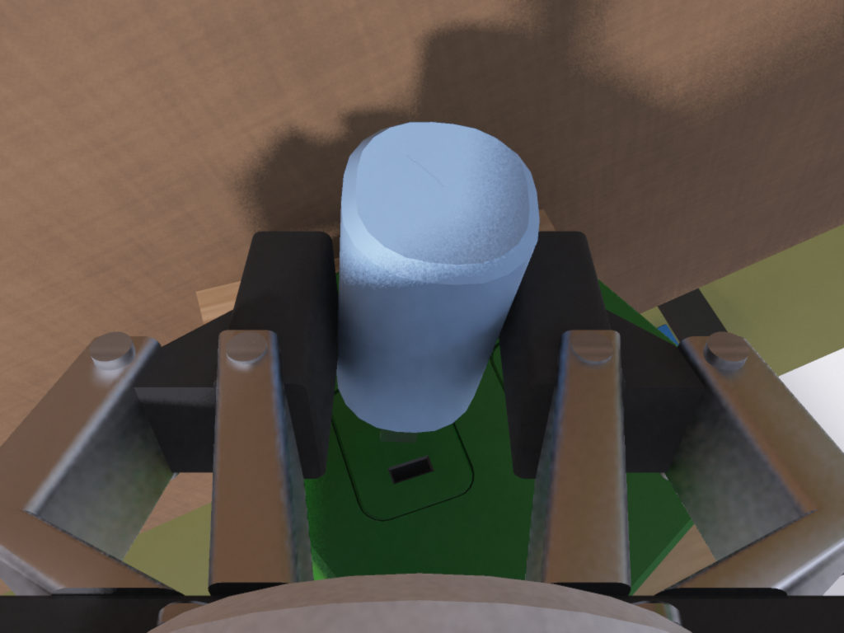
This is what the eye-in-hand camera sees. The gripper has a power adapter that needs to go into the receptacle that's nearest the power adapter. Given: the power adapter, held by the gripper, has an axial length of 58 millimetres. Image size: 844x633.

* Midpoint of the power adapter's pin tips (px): (398, 406)
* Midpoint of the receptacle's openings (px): (399, 439)
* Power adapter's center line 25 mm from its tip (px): (412, 336)
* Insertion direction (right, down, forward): [-0.09, 0.53, 0.85]
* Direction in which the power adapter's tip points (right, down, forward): [-0.11, 0.53, 0.84]
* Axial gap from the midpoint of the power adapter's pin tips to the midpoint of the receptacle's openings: 8.7 mm
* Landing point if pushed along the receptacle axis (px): (395, 425)
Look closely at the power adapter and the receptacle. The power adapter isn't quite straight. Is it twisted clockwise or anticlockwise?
clockwise
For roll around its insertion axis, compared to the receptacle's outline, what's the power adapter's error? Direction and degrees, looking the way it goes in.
Clockwise 21°
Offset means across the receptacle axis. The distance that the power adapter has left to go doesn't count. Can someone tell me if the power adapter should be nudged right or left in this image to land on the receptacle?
It should be nudged right.
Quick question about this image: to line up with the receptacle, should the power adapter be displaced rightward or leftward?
It should be displaced rightward.
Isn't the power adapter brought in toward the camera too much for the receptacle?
No
